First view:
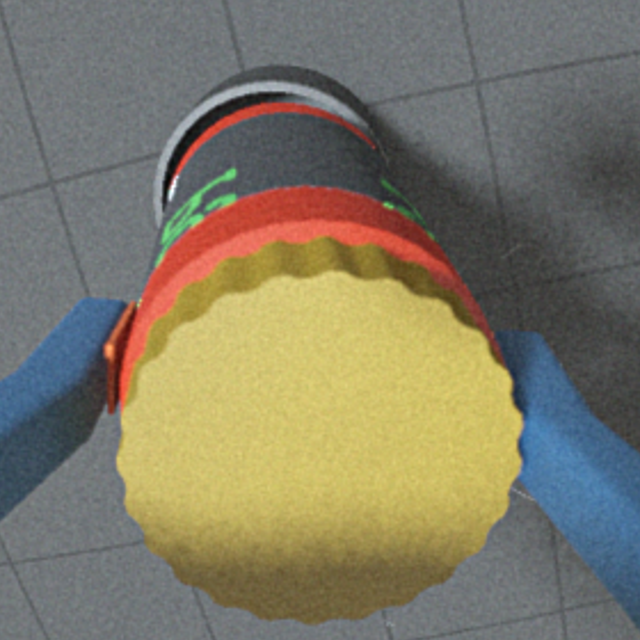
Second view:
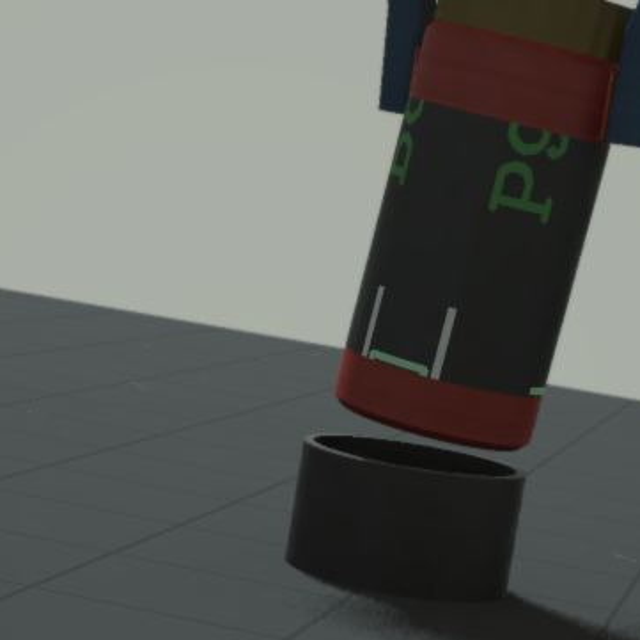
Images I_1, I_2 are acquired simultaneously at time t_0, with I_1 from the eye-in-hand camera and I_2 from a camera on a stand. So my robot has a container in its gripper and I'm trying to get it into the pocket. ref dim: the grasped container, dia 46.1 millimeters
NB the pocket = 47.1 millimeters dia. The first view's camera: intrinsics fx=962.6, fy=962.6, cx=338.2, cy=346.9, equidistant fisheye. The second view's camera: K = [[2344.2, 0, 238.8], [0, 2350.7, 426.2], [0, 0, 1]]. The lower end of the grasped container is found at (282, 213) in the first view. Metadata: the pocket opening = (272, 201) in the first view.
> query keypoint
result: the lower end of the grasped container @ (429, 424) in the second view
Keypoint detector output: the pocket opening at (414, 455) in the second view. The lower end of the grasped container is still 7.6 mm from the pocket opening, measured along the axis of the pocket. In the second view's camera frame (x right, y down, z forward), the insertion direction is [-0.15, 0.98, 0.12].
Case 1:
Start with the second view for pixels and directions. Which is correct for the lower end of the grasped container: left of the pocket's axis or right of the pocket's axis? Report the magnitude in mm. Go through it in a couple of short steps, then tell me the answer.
Leading end at (429, 424), pocket at (414, 455)
Gap along the axis ≈ 7.6 mm
Pushed straight in, it lands at (424, 457)
Its miss has a component of 9.6 px right
Scale that way ≈ 4.4 px/mm
Offset = 9.6 / 4.4 = 2.2 mm
Answer: 2.2 mm right
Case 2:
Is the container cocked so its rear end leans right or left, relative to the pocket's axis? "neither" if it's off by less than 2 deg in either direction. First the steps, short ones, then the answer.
Leading end at (429, 424)
50 mm back along its center line: (485, 209)
If it were straight, that would be at (465, 205)
The difference has a component of 20.5 px right
At about 4.47 px/mm, that's 20.5 / 4.47 = 4.6 mm
Its rear end leans asin(4.6 / 50) = 5° that way, so its leading end points left
Answer: Right
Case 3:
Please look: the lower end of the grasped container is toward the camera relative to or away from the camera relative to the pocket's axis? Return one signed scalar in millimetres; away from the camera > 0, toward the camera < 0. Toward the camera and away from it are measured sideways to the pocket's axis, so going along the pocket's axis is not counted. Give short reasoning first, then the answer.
The second view: leading end at (429, 424), pocket at (414, 455)
The first view: leading end at (282, 213), pocket at (272, 201)
Let g be the gap along the axis, d the offset away from the second view's camera, and s the offset to the right in the second view
s ≈ 2.2 mm
In the second view it looks 7.4 mm out along the axis: 0.99 g + 0.12 d = 7.4
In the first view it looks 1.7 mm out along the axis: 0.26 g - 0.76 d - 0.59 s = 1.7
Solving: g = 7.6 mm, d = -1.3 mm
Answer: -1.3
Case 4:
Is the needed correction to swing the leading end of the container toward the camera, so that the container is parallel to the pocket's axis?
Yes
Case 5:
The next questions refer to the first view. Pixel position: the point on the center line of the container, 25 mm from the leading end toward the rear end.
(288, 250)
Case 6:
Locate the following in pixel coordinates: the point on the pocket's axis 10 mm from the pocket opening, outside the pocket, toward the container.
(268, 214)
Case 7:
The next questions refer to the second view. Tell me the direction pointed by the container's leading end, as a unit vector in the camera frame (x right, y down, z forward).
[-0.24, 0.96, 0.16]
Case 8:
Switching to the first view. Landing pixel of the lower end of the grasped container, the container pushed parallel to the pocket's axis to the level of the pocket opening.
(284, 203)
